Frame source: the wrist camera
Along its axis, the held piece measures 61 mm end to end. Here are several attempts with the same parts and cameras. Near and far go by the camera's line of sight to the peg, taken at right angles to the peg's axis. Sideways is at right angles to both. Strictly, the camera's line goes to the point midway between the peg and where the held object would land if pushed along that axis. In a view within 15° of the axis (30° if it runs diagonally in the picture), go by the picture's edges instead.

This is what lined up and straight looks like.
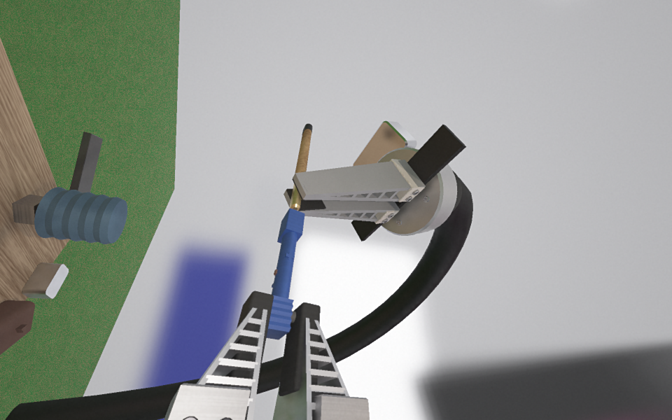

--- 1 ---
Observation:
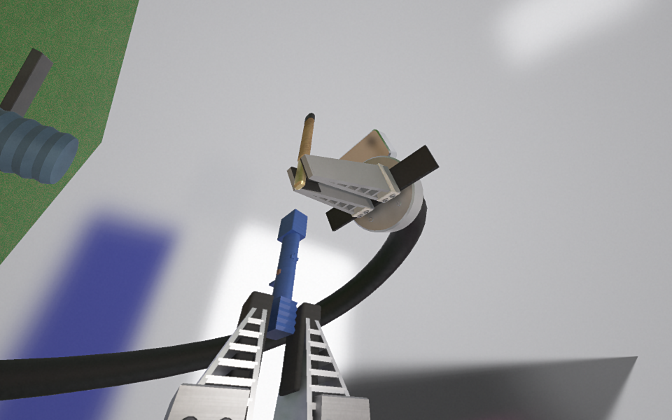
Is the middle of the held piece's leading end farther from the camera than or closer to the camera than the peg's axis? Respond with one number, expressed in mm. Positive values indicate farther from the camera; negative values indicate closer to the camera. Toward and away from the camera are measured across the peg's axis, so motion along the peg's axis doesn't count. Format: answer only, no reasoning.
-0.2
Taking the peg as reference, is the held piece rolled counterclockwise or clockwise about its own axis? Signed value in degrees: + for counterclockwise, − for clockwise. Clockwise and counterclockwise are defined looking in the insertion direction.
0
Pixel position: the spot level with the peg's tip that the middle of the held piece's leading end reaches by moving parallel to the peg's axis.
[299, 186]
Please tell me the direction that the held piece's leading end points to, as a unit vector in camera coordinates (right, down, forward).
[0.00, -0.72, 0.69]

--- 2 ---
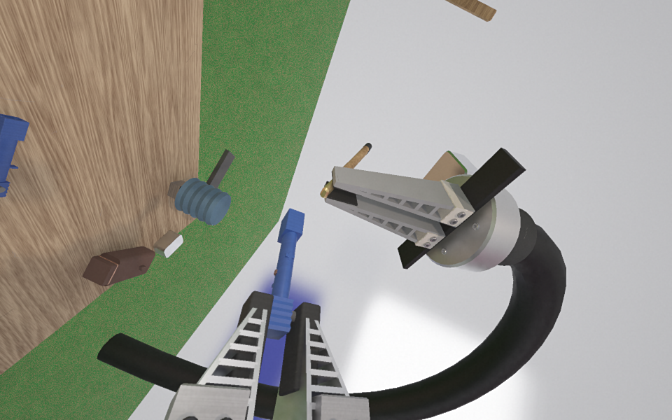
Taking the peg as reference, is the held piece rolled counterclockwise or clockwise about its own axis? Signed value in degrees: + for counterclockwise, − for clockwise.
-6
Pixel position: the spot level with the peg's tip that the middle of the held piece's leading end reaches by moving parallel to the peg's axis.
[318, 192]
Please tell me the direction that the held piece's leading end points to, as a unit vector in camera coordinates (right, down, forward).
[0.00, -0.72, 0.69]

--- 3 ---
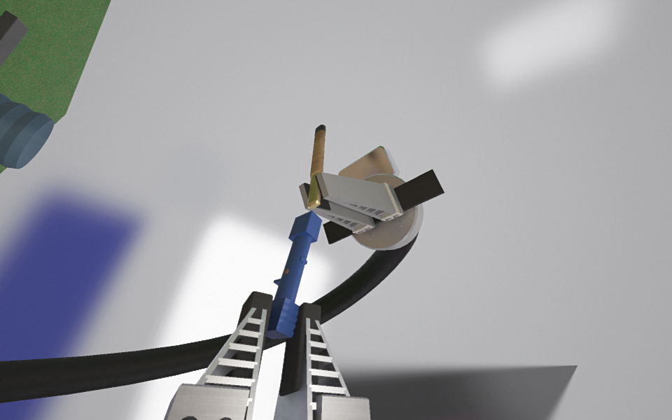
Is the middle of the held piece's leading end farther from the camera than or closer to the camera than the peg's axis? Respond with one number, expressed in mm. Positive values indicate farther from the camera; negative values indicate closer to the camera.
-3.6
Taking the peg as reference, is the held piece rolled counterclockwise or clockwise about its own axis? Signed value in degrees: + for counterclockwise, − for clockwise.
0
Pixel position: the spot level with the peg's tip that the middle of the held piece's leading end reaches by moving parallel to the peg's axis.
[310, 201]
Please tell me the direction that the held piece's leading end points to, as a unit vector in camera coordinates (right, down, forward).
[0.15, -0.72, 0.68]

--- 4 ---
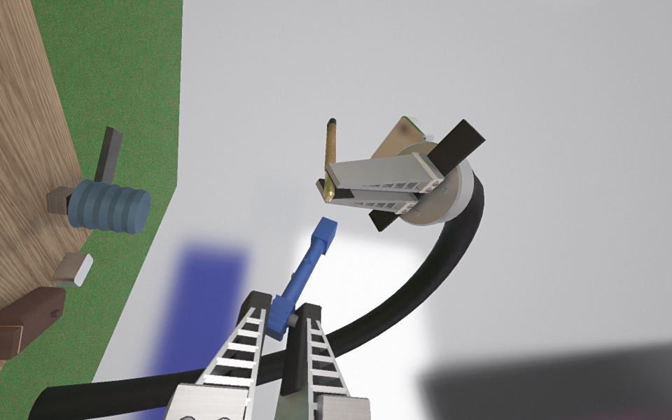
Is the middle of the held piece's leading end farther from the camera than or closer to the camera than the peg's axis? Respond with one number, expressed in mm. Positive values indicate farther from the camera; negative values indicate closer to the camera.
1.5
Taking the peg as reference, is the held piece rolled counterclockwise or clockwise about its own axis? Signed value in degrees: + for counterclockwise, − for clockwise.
22
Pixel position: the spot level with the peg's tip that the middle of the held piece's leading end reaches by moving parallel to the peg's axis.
[329, 199]
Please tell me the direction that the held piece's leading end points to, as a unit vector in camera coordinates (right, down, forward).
[0.35, -0.63, 0.69]

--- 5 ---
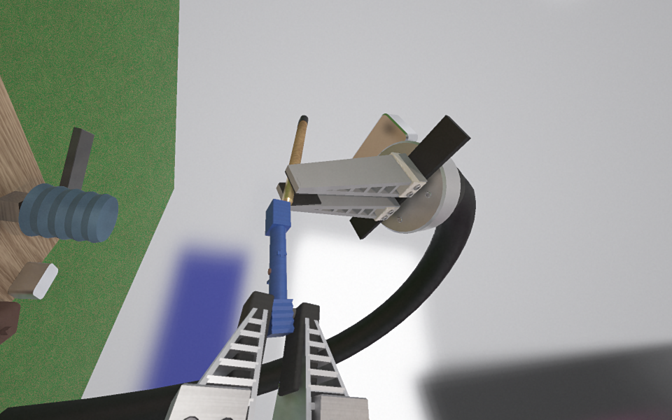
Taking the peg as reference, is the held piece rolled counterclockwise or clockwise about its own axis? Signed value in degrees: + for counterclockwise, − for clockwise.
0
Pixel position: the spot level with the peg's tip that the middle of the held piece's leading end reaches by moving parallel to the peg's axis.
[278, 204]
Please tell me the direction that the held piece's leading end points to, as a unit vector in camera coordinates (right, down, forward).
[-0.13, -0.84, 0.53]
